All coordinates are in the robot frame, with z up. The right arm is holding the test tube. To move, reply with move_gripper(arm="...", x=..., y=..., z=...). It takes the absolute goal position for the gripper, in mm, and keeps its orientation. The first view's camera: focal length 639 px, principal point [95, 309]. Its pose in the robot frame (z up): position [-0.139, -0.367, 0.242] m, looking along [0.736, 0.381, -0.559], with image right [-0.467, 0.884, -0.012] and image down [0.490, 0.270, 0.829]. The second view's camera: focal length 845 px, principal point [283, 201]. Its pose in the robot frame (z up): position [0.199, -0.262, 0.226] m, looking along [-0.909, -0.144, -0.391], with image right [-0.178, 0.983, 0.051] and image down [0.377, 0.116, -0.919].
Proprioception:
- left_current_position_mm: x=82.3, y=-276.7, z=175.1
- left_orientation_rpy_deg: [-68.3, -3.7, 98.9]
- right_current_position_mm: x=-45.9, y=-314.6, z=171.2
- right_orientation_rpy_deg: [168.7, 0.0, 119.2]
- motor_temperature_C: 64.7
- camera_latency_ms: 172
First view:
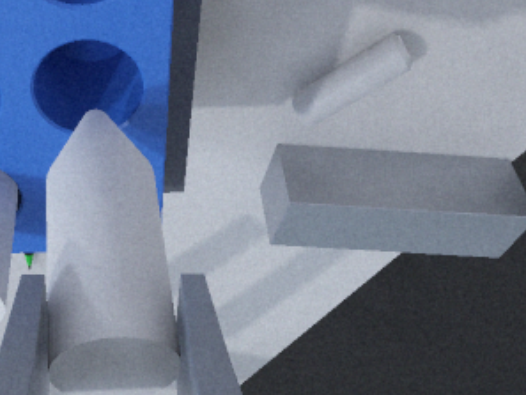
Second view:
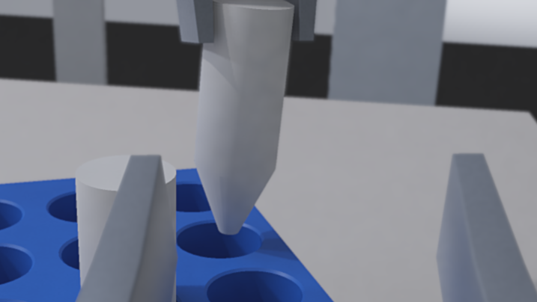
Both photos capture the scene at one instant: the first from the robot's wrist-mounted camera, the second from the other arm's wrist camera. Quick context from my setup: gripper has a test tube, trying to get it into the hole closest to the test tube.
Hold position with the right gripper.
move_gripper(arm="right", x=-45.9, y=-314.6, z=171.2)

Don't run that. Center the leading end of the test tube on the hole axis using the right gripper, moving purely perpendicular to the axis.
move_gripper(arm="right", x=-49.3, y=-318.5, z=171.2)

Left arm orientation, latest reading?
[-68.3, -3.7, 98.9]
